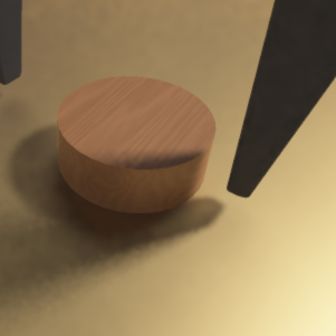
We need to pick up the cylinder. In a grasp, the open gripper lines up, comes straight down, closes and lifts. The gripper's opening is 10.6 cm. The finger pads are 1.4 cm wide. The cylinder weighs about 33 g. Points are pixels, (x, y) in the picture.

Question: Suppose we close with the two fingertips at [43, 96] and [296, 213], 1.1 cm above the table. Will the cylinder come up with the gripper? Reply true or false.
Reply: true
